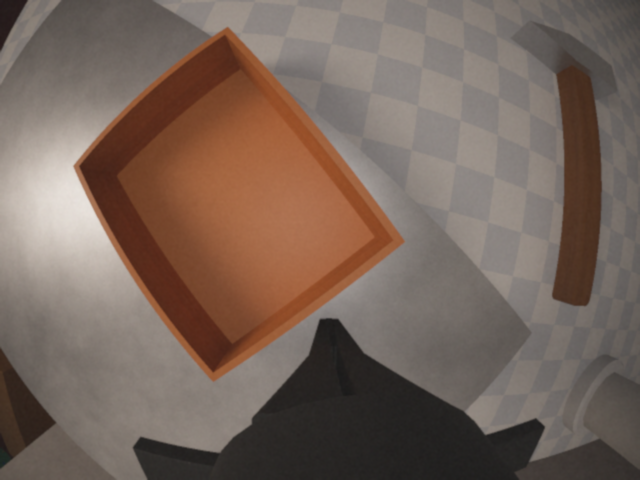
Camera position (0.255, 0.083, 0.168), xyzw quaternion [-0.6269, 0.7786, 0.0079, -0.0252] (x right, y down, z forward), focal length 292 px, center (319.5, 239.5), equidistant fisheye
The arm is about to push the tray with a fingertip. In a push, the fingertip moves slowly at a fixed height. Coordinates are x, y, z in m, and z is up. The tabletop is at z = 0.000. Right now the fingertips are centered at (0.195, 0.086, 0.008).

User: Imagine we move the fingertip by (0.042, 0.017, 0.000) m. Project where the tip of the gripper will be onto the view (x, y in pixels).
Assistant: (283, 266)

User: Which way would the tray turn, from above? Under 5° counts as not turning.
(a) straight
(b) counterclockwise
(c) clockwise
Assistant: a

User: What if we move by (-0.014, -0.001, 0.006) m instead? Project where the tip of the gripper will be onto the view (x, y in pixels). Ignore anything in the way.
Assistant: (335, 355)

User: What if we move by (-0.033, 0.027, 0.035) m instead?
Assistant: (294, 419)
